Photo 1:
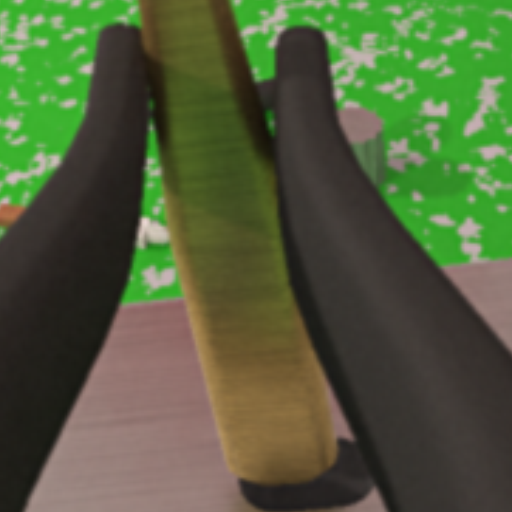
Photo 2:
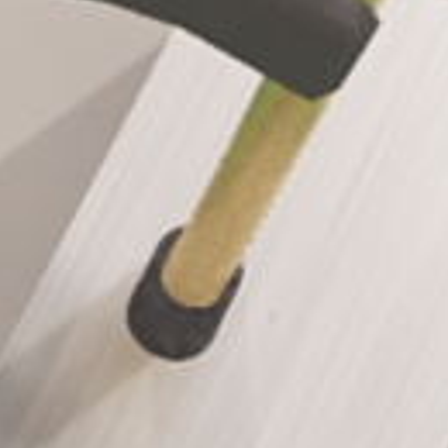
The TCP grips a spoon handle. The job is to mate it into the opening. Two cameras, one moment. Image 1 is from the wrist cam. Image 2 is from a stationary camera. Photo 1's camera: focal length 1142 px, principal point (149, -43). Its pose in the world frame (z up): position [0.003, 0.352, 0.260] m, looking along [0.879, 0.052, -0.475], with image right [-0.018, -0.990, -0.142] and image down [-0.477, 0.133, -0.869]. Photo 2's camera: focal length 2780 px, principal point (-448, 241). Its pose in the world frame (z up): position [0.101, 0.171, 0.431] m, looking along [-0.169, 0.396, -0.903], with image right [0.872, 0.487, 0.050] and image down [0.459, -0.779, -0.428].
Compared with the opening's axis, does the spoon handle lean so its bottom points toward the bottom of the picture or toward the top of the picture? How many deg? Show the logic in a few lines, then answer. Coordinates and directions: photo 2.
Bottom at (199, 269)
30 mm back along its center line: (264, 151)
If it were straight, that would be at (265, 164)
The difference has a component of 13.3 px toward the top of the picture
At about 7.53 px/mm, that's 13.3 / 7.53 = 1.8 mm
Its top leans asin(1.8 / 30) = 3° that way, so its bottom points toward the bottom of the picture
Final answer: 3° down
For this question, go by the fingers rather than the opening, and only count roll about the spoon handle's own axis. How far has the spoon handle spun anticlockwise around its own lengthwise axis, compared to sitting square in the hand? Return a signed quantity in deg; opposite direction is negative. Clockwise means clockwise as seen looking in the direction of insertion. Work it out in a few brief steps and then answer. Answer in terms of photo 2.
Across its bottom, its midline runs from (183, 260) to (216, 278)
Square in the fingers, that would run from (183, 260) to (215, 278)
So it's rolled about 0°
Final answer: 0
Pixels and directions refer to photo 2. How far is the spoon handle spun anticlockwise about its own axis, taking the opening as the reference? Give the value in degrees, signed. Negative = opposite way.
-4
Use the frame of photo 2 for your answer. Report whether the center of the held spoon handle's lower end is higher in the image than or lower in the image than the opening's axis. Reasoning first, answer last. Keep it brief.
Bottom at (199, 269), opening at (185, 291)
Gap along the axis ≈ 1.2 mm
Pushed straight in, it lands at (197, 273)
Its miss has a component of 18.8 px toward the top of the picture
Scale that way ≈ 7.1 px/mm
Offset = 18.8 / 7.1 = 2.6 mm
Final answer: Higher
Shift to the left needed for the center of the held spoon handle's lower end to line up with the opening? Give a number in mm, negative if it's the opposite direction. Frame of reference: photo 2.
1.9
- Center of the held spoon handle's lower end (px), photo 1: (284, 469)
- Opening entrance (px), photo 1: (307, 474)
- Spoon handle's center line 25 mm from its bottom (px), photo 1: (260, 356)
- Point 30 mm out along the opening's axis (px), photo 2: (249, 188)
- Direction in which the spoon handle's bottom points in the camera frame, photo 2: [-0.05, 0.48, 0.88]
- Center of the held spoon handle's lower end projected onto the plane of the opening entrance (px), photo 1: (285, 474)
